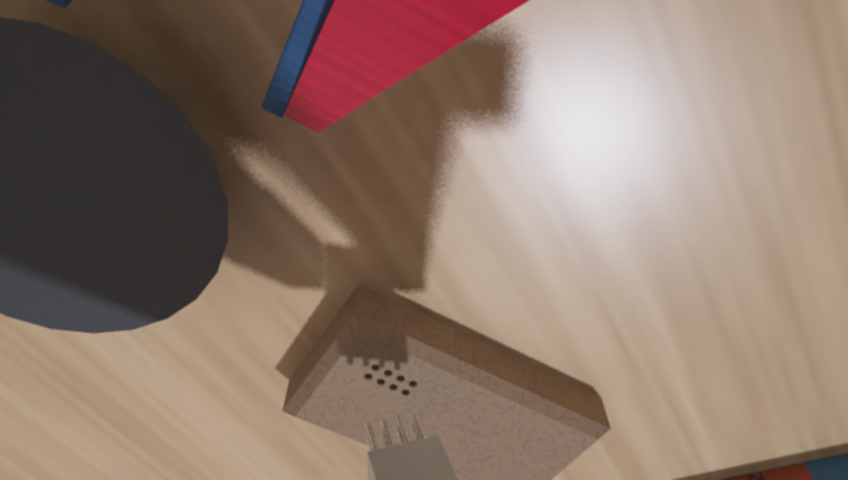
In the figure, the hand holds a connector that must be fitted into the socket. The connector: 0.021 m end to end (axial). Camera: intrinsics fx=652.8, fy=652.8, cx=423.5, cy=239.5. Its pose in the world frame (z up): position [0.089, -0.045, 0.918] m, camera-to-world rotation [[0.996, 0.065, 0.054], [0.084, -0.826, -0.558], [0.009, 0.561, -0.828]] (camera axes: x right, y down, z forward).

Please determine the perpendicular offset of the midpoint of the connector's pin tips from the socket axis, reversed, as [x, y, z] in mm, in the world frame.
[-0.4, -0.6, 0.0]
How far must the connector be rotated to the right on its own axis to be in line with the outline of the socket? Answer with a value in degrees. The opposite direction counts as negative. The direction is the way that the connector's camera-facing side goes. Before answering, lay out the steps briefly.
Across its leading end, its midline runs from (365, 430) to (415, 419)
Matched to the socket, that would run from (368, 420) to (412, 429)
So it's rolled about 30° to the left
=> 30
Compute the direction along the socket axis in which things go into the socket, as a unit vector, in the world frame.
[0.00, 0.00, -1.00]
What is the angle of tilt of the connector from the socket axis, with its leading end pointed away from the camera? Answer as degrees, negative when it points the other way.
4
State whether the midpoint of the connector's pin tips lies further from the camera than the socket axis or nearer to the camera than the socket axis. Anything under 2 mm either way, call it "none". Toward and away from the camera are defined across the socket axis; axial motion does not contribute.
none
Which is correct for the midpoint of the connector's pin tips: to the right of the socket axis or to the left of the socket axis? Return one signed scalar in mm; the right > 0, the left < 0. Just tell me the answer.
0.4
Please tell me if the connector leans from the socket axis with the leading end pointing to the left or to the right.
Left
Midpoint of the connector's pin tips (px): (391, 425)
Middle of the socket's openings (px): (390, 380)
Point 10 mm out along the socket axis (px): (388, 426)
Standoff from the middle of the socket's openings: 10.3 mm
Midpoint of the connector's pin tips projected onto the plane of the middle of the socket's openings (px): (392, 378)
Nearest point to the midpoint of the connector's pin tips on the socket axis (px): (388, 427)
